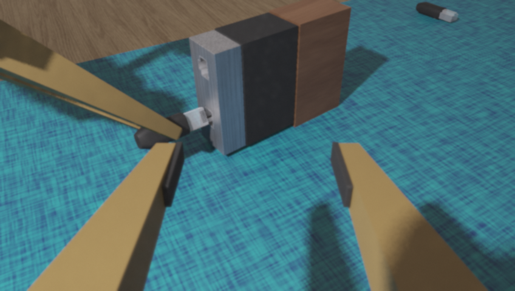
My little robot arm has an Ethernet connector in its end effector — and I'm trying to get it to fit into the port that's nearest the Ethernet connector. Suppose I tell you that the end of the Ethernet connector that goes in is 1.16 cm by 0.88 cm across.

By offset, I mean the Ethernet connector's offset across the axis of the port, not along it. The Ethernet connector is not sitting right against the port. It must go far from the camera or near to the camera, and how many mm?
Near to the camera, by 3.1 mm.
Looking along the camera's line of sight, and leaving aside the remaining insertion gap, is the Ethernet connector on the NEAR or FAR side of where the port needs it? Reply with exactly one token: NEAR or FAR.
FAR
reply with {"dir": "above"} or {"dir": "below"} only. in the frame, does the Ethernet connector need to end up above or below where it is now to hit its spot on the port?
{"dir": "below"}
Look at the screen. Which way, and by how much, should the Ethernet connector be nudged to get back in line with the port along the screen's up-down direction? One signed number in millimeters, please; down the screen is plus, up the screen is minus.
+2.7 mm
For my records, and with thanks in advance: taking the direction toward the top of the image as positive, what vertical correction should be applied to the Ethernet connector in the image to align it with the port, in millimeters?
-2.7 mm
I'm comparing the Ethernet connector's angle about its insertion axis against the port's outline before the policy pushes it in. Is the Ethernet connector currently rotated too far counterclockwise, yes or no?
Yes.
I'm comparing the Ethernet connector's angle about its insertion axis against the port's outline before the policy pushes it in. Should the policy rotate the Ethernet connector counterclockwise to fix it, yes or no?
No.
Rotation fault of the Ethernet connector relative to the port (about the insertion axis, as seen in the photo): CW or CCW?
CCW
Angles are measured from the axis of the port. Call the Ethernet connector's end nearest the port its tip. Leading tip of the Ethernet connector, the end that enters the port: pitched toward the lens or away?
Away
